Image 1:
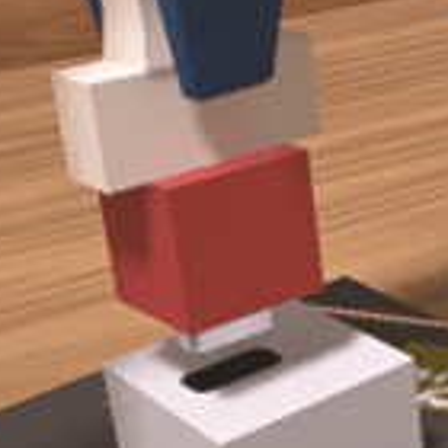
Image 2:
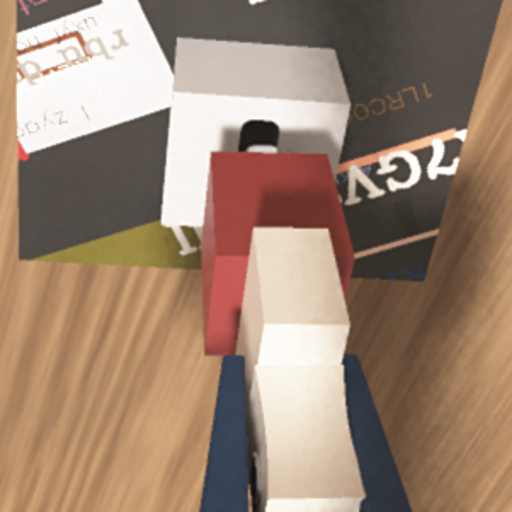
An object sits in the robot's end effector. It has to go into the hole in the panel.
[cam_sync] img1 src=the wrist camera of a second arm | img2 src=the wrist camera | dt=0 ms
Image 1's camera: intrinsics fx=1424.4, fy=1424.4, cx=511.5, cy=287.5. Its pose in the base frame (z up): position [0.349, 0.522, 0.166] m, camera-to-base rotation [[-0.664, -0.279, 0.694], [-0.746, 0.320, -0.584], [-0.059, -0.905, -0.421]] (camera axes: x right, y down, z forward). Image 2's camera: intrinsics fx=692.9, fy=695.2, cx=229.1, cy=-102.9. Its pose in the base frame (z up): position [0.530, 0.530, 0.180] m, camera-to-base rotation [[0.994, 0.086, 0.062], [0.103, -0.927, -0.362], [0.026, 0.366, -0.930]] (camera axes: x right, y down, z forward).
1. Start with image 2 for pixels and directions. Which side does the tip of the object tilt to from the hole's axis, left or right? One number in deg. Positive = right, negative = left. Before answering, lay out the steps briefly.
Tip at (259, 173)
50 mm back along its center line: (291, 411)
If it were straight, that would be at (279, 405)
The difference has a component of 10.8 px right
At about 6.27 px/mm, that's 10.8 / 6.27 = 1.7 mm
Its rear end leans asin(1.7 / 50) = 2° that way, so its tip points left
Answer: -2

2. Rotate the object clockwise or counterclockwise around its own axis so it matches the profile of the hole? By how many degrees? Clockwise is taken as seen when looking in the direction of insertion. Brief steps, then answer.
Across its tip, its midline runs from (242, 173) to (275, 173)
Matched to the hole, that would run from (242, 173) to (275, 174)
So it's rolled about 1° counterclockwise
Answer: Clockwise, 1 deg

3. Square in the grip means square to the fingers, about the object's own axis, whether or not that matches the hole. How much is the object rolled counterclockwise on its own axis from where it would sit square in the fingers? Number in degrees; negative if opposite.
-6

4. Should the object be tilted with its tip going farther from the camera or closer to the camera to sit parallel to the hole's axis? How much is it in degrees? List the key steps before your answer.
Tip at (259, 173)
50 mm back along its center line: (291, 411)
If it were straight, that would be at (279, 405)
The difference has a component of 7.6 px farther from the camera
At about 4.15 px/mm, that's 7.6 / 4.15 = 1.8 mm
Its rear end leans asin(1.8 / 50) = 2° that way, so its tip points closer to the camera
Answer: Farther, 2 deg

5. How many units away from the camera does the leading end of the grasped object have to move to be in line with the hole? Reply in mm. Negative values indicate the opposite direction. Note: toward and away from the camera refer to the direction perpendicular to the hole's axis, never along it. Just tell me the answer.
-0.2
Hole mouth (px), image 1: (231, 369)
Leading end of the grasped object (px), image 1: (226, 333)
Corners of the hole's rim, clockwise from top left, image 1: (173, 379), (261, 344), (289, 359), (200, 397)
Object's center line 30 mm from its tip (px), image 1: (201, 169)
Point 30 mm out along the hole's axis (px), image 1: (206, 211)
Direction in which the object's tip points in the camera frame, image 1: [0.06, 0.93, 0.37]
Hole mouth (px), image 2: (257, 150)
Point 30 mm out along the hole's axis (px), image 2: (266, 259)
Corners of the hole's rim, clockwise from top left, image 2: (242, 118), (281, 121), (271, 182), (233, 179)
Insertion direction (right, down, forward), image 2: [-0.03, -0.37, 0.93]
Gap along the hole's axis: 7.0 mm
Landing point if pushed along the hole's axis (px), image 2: (257, 151)
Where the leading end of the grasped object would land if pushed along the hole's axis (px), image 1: (232, 369)
